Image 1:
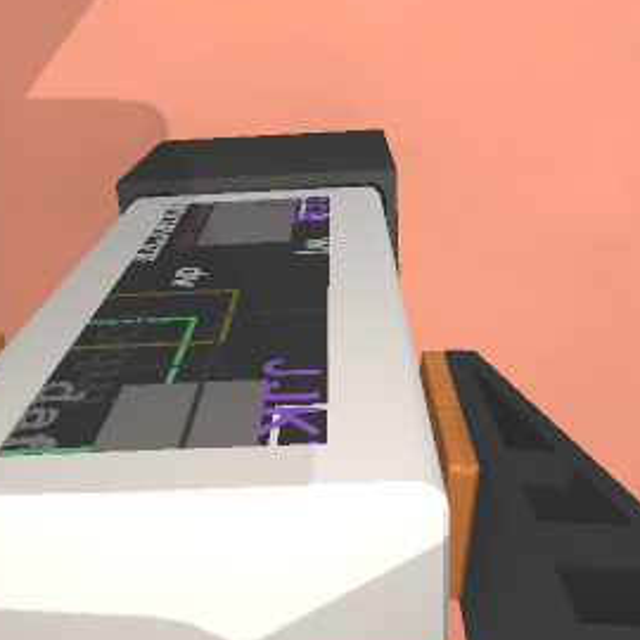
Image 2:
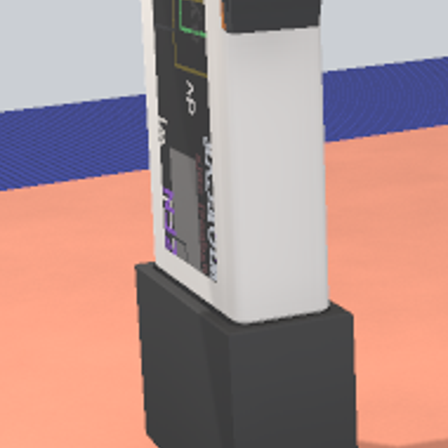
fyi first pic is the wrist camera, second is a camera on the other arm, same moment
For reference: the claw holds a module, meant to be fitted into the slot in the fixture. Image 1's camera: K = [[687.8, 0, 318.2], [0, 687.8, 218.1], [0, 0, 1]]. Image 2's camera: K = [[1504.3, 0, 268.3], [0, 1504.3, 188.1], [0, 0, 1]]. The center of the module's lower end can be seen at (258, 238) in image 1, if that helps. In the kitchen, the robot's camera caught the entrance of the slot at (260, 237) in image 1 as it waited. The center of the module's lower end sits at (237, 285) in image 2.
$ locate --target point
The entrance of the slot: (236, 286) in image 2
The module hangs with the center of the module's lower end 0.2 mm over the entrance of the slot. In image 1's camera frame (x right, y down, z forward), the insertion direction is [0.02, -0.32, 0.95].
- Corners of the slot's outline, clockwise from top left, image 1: (127, 194), (385, 181), (388, 279), (142, 291)
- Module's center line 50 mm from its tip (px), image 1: (210, 405)
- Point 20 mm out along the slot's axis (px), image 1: (247, 285)
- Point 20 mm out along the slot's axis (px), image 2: (231, 176)
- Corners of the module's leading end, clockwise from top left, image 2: (155, 264), (235, 252), (330, 310), (239, 325)
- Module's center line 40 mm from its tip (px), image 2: (227, 61)
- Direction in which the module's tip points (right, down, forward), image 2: [0.04, 0.97, 0.22]
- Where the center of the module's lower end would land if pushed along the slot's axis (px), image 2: (237, 286)
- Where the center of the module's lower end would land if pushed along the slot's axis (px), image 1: (258, 237)
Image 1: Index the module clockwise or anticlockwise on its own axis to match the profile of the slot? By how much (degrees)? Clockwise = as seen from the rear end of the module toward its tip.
0.0 deg
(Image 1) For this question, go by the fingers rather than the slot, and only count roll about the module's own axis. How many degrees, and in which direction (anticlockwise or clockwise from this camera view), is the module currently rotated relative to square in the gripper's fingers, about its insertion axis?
5.7°, anticlockwise
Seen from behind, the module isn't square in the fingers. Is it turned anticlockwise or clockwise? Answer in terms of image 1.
anticlockwise
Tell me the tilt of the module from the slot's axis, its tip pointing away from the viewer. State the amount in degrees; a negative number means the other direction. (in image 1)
-0.4
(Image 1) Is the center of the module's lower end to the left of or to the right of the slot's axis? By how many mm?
0 mm
